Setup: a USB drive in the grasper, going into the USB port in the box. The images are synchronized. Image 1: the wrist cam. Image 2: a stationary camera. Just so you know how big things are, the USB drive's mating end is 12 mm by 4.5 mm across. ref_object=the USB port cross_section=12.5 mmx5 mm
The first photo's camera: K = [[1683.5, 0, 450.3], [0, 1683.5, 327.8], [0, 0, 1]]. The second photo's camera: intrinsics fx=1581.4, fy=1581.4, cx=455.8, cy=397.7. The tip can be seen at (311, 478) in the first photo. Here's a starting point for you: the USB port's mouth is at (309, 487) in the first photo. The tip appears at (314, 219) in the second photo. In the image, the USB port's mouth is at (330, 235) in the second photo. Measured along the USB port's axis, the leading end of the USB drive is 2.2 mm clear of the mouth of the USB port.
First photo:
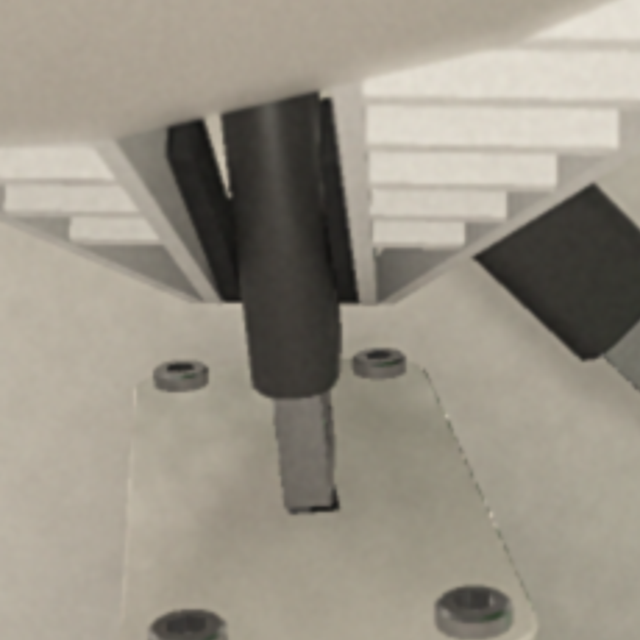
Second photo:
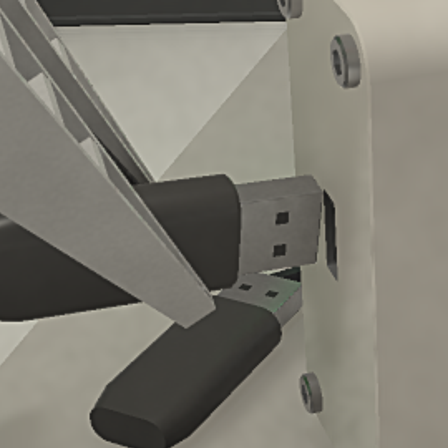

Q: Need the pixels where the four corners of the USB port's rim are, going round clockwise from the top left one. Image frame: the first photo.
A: (279, 465), (329, 462), (341, 510), (288, 514)
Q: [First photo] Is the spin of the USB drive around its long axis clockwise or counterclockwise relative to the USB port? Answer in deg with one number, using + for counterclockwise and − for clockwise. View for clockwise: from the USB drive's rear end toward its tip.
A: -8
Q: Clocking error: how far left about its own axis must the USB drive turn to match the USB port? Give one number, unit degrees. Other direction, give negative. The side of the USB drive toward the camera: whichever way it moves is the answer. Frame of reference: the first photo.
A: -8
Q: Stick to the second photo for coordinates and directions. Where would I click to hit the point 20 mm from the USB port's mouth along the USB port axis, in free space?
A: (188, 262)
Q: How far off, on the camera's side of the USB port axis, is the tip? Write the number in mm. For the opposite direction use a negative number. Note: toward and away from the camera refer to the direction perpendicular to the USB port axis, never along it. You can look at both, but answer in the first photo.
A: 3.0
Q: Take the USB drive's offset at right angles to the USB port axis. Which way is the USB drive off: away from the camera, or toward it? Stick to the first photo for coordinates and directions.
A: toward
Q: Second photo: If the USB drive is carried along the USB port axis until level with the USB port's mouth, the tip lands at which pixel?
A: (329, 216)
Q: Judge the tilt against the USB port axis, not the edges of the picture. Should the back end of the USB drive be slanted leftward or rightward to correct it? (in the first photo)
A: It should be slanted rightward.
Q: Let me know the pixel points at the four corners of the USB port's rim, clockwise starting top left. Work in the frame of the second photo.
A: (323, 187), (334, 203), (337, 282), (326, 265)
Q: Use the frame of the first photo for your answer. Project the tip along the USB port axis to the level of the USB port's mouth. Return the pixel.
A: (311, 499)
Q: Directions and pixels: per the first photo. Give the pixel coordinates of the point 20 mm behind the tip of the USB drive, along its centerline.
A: (290, 284)
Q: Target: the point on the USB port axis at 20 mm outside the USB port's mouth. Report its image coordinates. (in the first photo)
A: (301, 291)
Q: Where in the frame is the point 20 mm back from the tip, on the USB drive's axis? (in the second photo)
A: (172, 239)
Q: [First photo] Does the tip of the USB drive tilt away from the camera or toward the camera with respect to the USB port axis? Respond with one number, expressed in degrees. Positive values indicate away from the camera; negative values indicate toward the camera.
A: 5
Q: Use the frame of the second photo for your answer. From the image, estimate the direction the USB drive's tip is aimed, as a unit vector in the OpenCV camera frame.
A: [0.90, -0.18, 0.40]
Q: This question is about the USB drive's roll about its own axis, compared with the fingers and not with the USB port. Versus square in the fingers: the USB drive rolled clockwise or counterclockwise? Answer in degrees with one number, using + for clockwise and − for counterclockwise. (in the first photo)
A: 0
